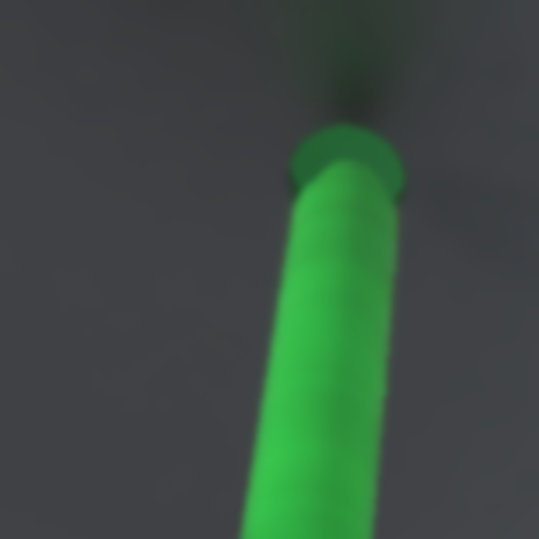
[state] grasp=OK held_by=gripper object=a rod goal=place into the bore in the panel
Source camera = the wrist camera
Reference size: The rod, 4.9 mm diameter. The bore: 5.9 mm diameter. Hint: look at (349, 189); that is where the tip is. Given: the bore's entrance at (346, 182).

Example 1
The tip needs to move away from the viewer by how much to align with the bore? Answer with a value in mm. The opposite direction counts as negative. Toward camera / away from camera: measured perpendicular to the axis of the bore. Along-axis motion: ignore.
1.8

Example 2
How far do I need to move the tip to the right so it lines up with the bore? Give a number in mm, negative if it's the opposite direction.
-0.2

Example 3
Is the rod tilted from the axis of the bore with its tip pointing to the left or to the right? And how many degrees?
Right, 1 degree

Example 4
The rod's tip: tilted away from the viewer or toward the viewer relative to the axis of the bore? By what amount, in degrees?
0 degrees

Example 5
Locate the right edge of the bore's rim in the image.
(404, 189)

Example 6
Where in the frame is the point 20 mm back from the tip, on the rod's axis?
(318, 442)

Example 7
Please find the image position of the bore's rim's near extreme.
(351, 128)

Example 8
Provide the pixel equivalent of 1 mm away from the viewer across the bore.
18.0

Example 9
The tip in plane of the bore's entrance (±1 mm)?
No

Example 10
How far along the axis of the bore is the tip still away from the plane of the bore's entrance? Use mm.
3.8 mm

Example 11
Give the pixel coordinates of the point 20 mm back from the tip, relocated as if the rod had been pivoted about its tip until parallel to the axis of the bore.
(329, 442)

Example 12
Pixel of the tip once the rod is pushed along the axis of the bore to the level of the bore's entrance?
(353, 149)
